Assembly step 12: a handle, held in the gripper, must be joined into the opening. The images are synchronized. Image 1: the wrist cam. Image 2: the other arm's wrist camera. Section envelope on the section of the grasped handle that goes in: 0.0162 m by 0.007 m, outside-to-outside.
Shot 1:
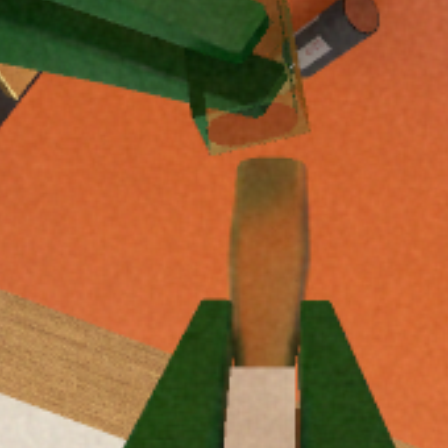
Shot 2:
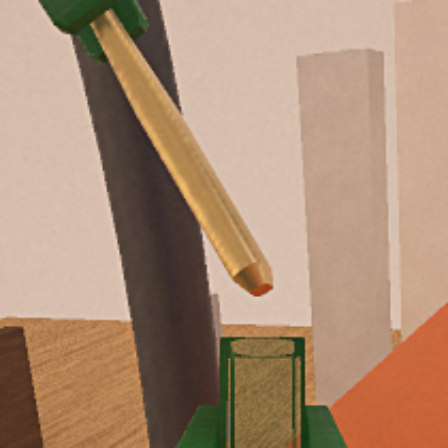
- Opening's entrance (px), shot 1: x=252, y=125
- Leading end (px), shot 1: x=272, y=165
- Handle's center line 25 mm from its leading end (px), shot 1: x=270, y=217
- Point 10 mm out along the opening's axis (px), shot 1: x=257, y=160
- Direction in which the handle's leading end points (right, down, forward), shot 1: [0.00, -0.54, 0.84]
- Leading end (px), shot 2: x=261, y=290
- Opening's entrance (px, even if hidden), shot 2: x=263, y=347
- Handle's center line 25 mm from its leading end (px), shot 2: x=203, y=190
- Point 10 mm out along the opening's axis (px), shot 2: x=263, y=299
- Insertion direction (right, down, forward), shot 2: [0.00, 0.99, -0.12]
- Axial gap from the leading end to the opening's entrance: 12.8 mm
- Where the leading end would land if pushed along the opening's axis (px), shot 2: x=261, y=350
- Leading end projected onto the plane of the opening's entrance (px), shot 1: x=265, y=121
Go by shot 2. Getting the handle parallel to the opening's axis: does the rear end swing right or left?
Right
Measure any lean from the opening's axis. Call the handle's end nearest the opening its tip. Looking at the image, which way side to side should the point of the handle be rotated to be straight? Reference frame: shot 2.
Left
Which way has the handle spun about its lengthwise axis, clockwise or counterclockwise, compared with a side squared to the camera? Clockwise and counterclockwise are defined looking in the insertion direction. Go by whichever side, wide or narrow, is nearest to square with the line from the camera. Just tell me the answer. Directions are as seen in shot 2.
Clockwise
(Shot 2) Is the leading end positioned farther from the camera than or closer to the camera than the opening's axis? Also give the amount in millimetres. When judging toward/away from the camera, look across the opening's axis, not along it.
3.3 mm farther
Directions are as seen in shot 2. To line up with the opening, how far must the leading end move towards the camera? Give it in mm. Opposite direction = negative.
3.3
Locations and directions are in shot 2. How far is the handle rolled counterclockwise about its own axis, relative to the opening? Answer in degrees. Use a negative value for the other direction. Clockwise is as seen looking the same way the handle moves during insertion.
-15
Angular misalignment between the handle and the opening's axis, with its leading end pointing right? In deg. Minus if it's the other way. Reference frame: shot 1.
5
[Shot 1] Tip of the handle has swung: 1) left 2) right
2
